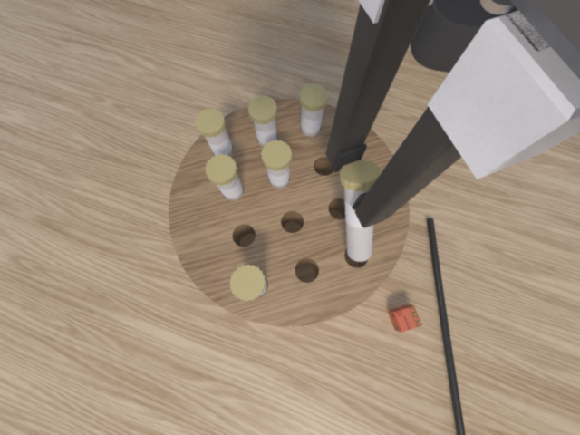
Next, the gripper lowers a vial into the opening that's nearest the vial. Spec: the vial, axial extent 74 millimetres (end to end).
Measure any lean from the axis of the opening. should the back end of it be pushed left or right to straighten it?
right
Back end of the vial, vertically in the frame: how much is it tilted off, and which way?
29°, up
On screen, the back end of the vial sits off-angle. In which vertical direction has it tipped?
Up
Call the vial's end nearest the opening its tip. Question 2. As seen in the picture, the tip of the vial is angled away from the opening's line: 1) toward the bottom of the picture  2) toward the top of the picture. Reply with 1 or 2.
1
